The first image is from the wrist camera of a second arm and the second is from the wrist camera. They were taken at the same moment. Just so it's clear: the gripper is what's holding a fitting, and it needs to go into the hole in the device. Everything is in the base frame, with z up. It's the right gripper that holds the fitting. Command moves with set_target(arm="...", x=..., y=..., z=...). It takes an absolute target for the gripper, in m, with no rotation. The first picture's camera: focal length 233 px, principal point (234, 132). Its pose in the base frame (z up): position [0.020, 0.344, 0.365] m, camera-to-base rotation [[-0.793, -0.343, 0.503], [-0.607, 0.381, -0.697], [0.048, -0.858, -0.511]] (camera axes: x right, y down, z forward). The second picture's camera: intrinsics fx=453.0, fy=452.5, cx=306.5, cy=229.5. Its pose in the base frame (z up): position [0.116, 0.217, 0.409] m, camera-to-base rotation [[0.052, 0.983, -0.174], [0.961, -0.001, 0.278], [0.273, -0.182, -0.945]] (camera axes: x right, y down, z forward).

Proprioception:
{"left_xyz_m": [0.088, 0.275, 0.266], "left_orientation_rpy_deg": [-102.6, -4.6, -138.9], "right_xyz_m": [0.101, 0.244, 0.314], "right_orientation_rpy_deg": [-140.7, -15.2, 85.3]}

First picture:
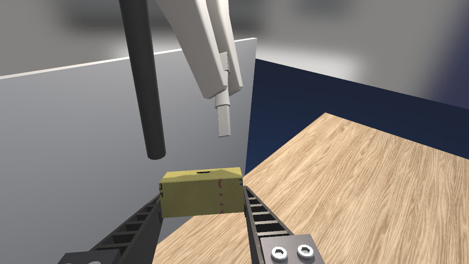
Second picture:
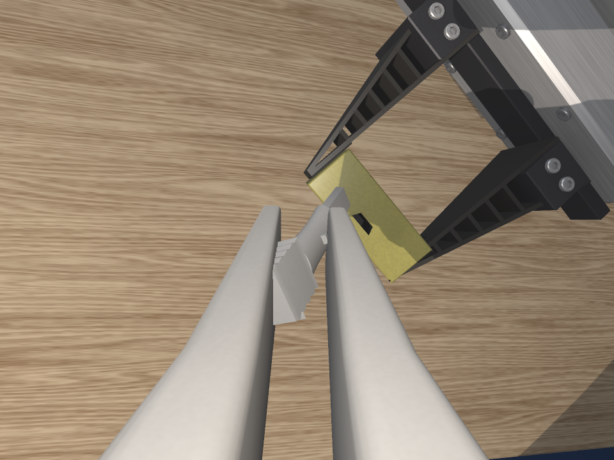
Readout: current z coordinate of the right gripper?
0.314

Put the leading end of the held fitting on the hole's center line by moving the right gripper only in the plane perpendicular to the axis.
set_target(arm="right", x=0.110, y=0.253, z=0.313)
